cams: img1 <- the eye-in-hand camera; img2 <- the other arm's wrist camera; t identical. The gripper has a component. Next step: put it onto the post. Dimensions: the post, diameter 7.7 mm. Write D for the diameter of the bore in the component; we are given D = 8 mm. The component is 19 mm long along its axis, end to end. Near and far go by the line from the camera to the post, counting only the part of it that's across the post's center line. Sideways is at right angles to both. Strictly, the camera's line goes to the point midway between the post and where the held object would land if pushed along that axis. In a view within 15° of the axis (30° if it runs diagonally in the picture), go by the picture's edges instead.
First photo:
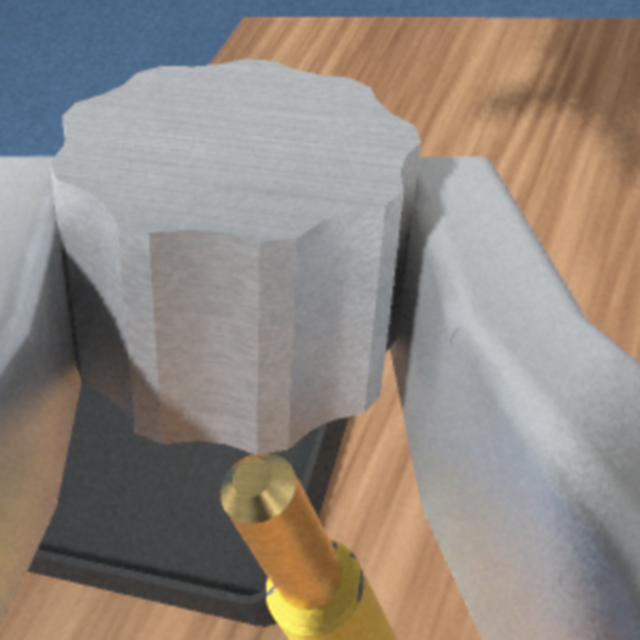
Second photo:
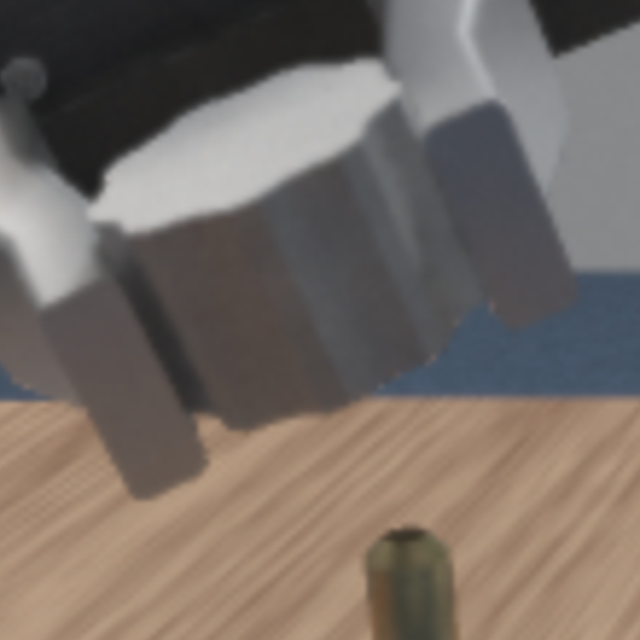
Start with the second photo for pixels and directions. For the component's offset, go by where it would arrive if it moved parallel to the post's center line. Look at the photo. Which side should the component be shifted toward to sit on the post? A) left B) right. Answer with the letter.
B

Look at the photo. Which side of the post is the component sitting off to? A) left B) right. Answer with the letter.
A

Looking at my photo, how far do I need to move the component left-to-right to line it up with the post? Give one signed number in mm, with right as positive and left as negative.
+4.2 mm

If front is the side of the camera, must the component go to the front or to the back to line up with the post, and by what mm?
To the back, 2.3 mm.

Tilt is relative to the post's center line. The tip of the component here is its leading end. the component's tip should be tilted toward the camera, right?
yes

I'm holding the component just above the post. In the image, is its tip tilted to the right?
Yes
